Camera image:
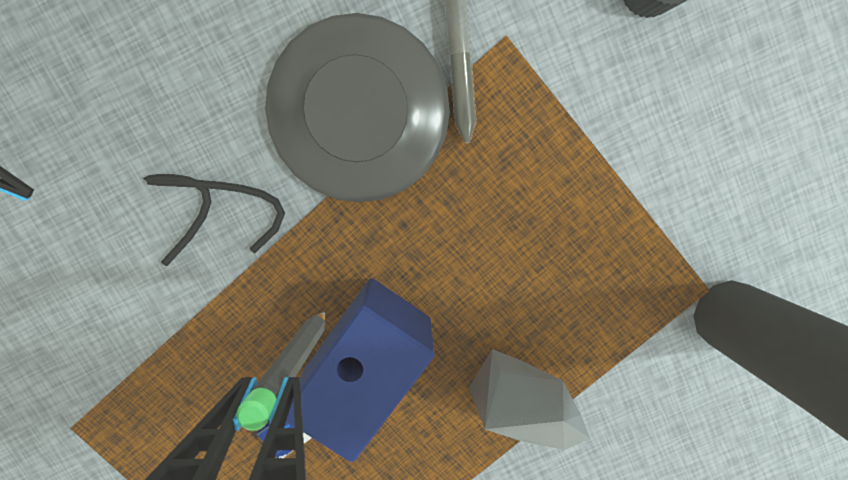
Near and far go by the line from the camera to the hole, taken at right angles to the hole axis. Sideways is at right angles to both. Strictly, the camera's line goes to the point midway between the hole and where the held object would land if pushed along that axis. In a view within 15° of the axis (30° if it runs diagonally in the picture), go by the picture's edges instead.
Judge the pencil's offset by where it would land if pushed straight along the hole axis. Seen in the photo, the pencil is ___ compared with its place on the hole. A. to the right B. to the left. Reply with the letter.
B
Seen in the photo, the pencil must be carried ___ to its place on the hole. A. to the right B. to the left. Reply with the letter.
A
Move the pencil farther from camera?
Yes
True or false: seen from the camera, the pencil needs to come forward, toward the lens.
False
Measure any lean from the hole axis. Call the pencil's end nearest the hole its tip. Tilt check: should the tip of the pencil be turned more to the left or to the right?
left
